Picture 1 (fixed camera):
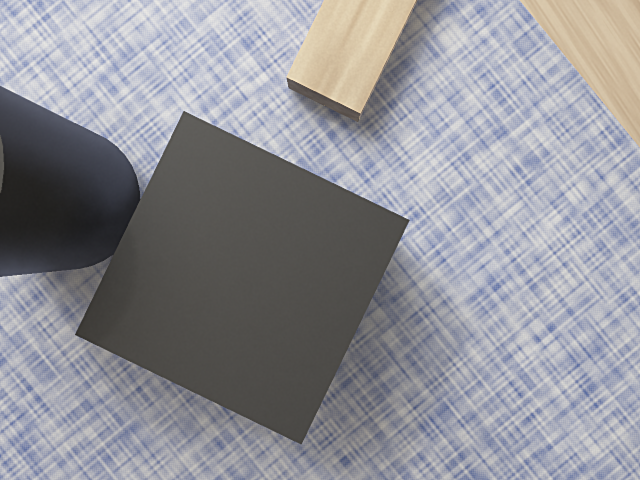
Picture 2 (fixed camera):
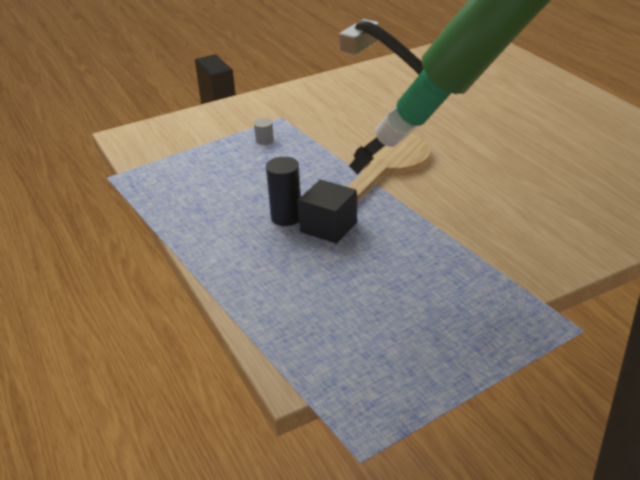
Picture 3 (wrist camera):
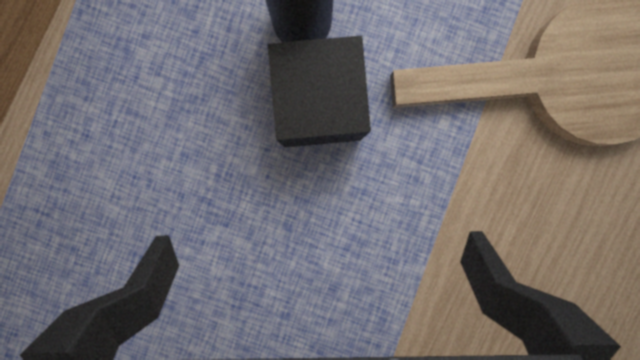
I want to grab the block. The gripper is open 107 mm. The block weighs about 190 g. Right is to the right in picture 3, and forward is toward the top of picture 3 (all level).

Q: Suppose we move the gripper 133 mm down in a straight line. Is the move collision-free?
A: Yes
